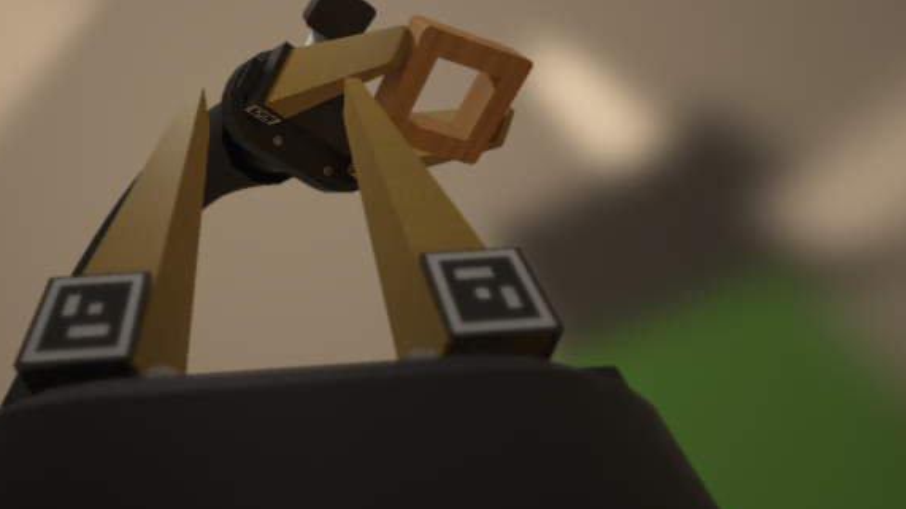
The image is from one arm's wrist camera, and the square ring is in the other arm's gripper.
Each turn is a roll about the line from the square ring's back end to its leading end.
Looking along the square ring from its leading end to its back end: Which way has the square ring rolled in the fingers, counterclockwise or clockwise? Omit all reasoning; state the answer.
counterclockwise

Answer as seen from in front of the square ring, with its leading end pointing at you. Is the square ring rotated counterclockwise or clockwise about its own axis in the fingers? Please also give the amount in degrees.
16° counterclockwise
